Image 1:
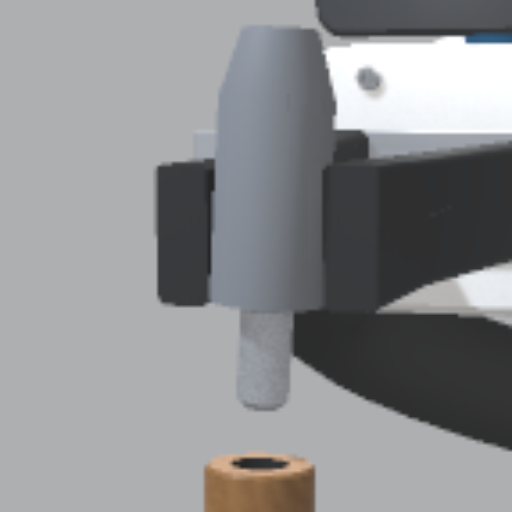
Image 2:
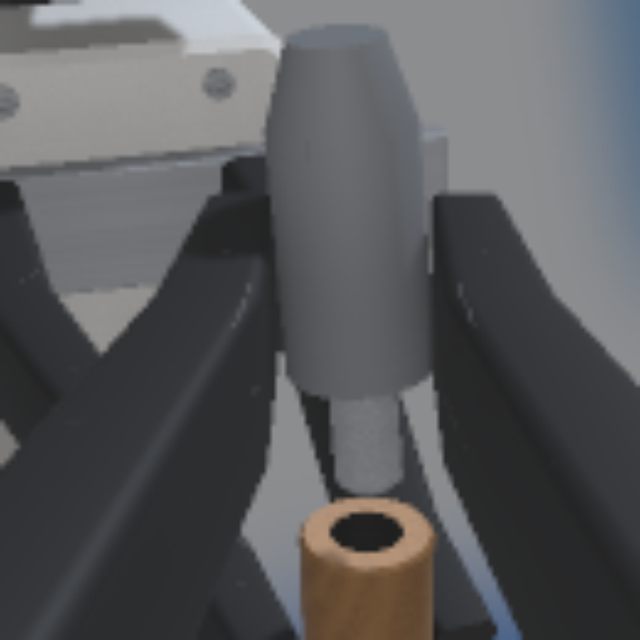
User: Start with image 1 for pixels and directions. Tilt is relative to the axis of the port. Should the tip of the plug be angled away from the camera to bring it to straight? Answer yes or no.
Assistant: no
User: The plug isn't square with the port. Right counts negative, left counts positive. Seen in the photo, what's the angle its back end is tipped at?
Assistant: -2°
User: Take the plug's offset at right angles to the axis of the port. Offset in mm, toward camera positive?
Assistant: -1 mm
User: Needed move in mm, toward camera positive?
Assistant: 1 mm
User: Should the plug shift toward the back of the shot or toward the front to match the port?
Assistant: Toward the front
